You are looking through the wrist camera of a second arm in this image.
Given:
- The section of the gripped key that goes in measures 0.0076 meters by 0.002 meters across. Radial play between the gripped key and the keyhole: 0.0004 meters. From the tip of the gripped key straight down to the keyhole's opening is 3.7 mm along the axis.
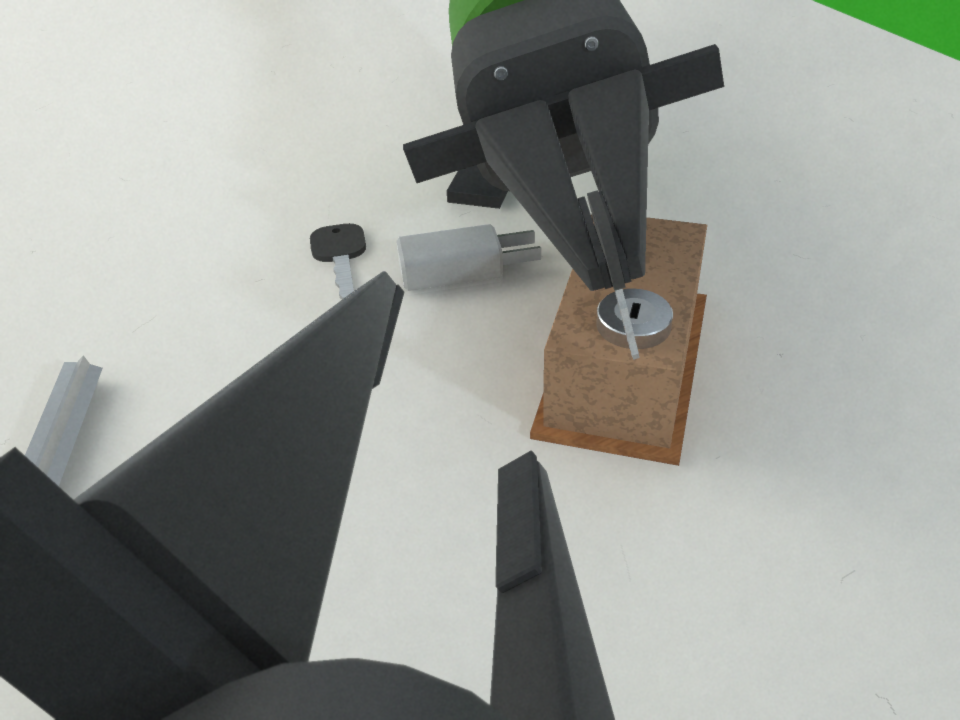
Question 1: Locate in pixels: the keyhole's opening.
(635, 310)

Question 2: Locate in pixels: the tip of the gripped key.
(635, 356)

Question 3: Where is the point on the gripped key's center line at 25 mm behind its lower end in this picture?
(619, 292)

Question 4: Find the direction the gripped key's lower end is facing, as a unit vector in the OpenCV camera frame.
[0.29, 0.74, 0.60]

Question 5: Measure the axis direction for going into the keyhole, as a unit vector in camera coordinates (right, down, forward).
[0.04, 0.74, 0.67]

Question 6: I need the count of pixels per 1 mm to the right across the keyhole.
3.1

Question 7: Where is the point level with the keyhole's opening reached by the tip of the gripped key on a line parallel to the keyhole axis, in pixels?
(634, 365)

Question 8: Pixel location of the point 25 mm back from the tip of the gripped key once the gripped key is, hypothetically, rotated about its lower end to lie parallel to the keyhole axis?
(641, 292)

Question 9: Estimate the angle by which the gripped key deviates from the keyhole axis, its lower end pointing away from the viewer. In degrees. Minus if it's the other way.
0

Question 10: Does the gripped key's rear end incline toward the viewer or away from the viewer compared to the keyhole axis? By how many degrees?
0 deg

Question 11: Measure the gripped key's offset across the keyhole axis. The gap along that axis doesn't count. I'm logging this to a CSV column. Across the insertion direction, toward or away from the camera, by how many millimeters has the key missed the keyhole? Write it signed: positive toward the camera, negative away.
26.8

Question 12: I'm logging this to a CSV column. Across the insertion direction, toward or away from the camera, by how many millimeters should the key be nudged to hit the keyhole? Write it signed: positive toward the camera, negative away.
-26.8

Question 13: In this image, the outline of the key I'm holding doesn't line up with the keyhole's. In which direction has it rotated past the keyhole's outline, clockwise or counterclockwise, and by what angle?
Counterclockwise, 21°.

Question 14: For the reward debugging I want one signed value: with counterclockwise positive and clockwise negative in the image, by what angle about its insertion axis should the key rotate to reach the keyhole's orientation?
-21°

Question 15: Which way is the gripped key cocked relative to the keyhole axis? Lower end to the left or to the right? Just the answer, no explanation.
Right

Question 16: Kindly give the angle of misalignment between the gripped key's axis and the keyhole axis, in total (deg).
15
